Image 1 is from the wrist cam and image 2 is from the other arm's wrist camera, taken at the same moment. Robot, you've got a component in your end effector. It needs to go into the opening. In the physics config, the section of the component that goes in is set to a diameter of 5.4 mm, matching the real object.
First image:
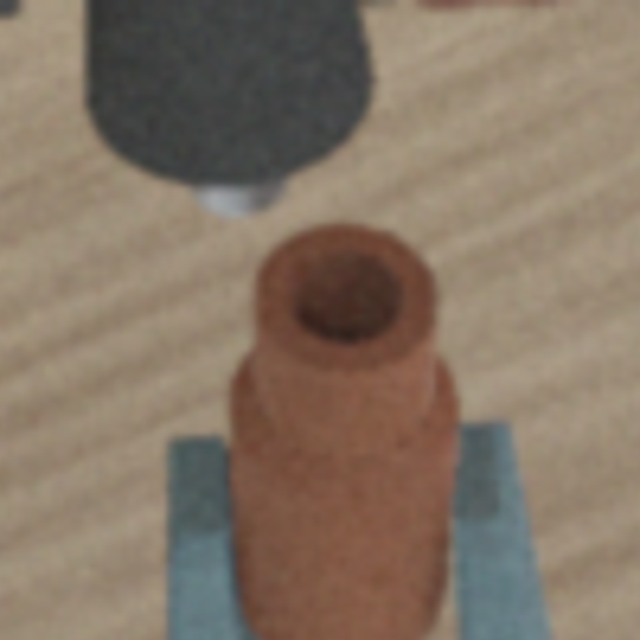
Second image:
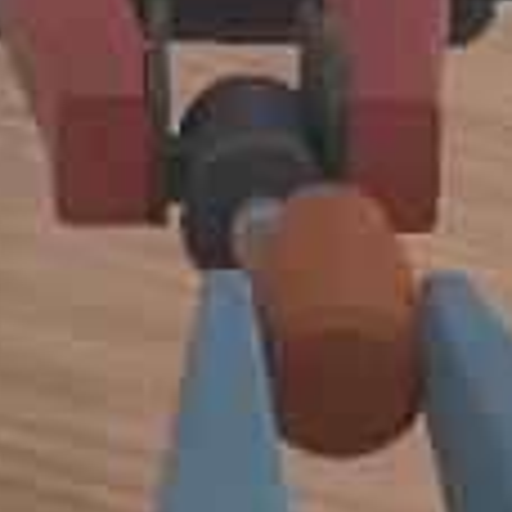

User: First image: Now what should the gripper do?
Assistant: Swing the component's rear end 3° to the right and 5° nearer to the camera, pivoting on its tip. Move the component 5 mm to the right and 3 mm nearer to the camera. Then guide it straight in.

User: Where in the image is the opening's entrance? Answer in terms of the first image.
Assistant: x=345, y=296

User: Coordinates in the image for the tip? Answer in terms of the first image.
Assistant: x=239, y=180

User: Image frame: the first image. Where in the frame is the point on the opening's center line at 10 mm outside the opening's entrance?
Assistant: x=348, y=136

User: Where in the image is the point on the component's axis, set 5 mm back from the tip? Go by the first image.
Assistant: x=230, y=90

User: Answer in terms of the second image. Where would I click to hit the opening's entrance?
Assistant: x=330, y=236

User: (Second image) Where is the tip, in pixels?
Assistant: x=264, y=246

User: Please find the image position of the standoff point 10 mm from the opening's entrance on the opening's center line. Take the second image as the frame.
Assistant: x=327, y=184

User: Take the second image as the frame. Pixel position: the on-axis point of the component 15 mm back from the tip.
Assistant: x=255, y=183

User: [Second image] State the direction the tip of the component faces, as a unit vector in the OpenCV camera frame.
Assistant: [-0.02, 0.18, -0.98]

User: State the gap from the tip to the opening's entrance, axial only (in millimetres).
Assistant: 4

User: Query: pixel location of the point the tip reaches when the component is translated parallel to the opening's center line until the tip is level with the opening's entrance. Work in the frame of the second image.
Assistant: x=263, y=269

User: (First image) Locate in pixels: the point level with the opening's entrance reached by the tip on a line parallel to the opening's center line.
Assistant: x=241, y=245
